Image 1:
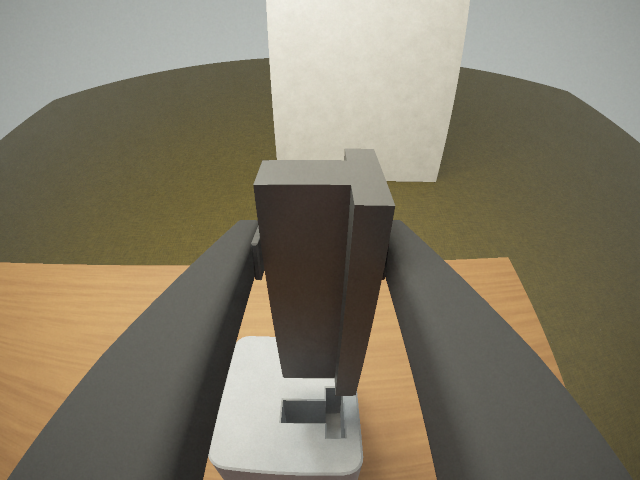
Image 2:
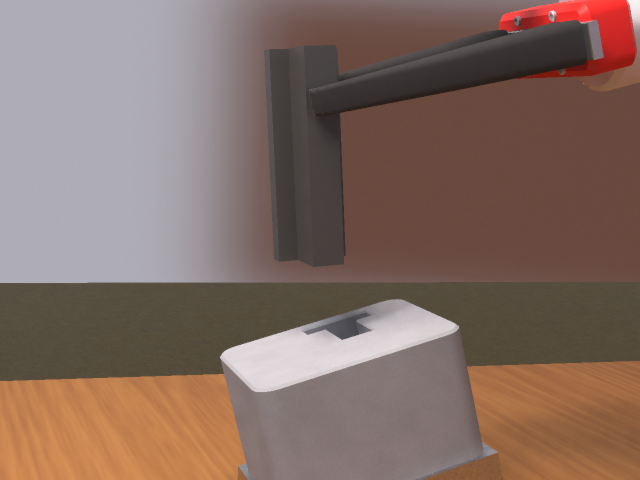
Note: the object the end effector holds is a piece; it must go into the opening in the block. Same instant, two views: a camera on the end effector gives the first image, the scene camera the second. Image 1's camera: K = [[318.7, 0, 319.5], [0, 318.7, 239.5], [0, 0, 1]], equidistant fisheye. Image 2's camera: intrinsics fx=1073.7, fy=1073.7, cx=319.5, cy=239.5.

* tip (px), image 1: (318, 364)
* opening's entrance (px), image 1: (312, 411)
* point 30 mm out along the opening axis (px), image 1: (311, 378)
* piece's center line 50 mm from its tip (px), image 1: (319, 296)
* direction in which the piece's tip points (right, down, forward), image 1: [-0.01, 0.78, 0.62]
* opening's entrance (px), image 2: (346, 327)
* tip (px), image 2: (317, 260)
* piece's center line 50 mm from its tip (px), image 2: (313, 153)
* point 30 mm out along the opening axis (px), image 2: (332, 266)
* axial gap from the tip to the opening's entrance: 34.0 mm
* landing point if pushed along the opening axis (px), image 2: (332, 329)
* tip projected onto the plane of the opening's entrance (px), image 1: (318, 402)

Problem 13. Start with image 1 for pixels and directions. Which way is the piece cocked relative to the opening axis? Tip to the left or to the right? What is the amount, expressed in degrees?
0 degrees

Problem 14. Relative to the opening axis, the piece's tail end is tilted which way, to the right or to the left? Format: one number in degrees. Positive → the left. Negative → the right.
0

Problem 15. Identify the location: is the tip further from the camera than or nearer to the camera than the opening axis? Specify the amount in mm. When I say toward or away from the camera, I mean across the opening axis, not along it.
further, 5.5 mm

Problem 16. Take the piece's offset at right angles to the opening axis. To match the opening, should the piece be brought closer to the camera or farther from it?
Closer

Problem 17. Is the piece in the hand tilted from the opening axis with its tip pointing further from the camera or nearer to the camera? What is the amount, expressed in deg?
further, 11 degrees

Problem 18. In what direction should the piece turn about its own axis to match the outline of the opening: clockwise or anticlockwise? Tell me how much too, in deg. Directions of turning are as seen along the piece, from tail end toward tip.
0 degrees

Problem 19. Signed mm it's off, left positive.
-3.4 mm

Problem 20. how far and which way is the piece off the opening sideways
3.4 mm right

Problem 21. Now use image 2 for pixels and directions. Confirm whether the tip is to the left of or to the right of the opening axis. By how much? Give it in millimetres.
left, 6.3 mm

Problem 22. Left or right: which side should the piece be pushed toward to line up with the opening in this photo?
right
